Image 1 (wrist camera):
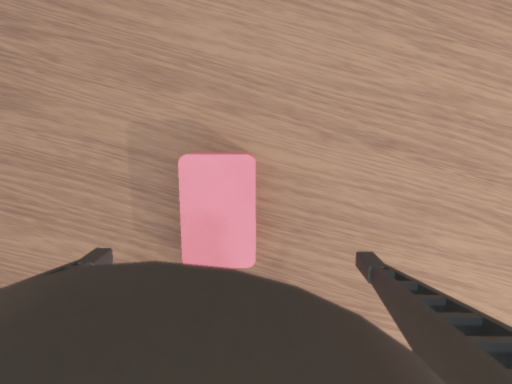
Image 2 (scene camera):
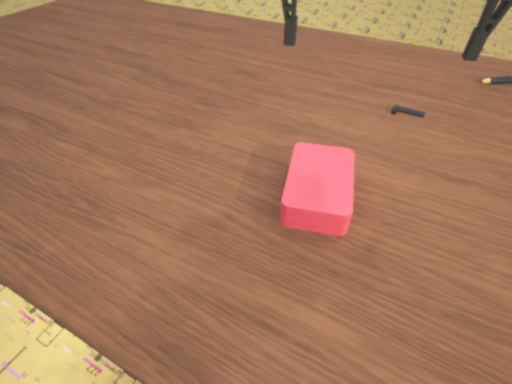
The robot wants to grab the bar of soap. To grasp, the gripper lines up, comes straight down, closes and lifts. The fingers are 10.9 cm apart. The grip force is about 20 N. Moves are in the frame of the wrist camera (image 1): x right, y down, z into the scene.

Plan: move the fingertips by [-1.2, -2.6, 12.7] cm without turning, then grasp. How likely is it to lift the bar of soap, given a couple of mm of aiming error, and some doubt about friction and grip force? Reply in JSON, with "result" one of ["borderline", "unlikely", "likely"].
{"result": "likely"}
